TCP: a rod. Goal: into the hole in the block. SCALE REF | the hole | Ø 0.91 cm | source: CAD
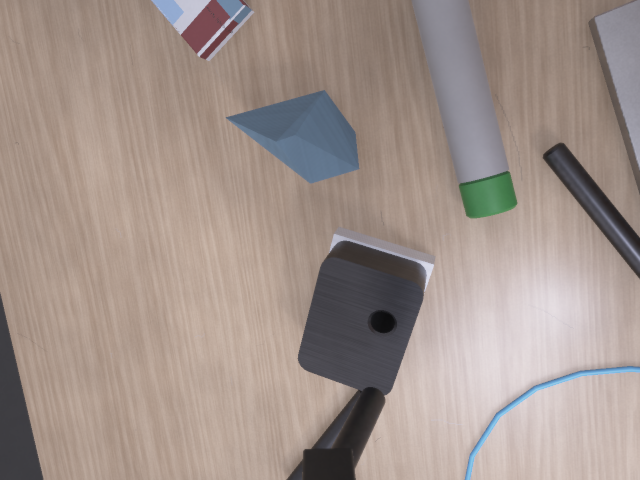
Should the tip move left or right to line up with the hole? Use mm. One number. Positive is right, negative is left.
-4.0
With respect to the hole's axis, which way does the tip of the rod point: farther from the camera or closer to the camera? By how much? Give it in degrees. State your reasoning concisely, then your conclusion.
If it were straight, the rod would be seen about 36° from end-on
It's seen about 38° from end-on
Its rear end leans 38 - 36 = 2° farther from the camera, so its tip points closer to the camera
Answer: closer, 2°
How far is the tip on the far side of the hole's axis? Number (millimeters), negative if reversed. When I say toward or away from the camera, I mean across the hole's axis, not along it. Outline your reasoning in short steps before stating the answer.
Tip at (373, 396), hole at (382, 323)
Gap along the axis ≈ 25.1 mm
Pushed straight in, it lands at (383, 357)
Its miss has a component of 32.5 px farther from the camera
Scale that way ≈ 2.33 px/mm
Offset = 32.5 / 2.33 = 13.9 mm
Answer: 13.9
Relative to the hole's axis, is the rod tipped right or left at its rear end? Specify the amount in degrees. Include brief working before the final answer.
Tip at (373, 396)
20 mm back along its center line: (354, 434)
If it were straight, that would be at (363, 436)
The difference has a component of 8.9 px left
At about 3.41 px/mm, that's 8.9 / 3.41 = 2.6 mm
Its rear end leans asin(2.6 / 20) = 7° that way, so its tip points right
Answer: left, 7°
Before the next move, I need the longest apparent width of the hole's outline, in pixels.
25 px
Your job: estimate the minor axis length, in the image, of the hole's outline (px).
22 px
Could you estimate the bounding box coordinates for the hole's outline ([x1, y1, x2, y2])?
[370, 312, 394, 334]
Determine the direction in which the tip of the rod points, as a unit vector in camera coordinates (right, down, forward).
[0.39, -0.31, 0.87]
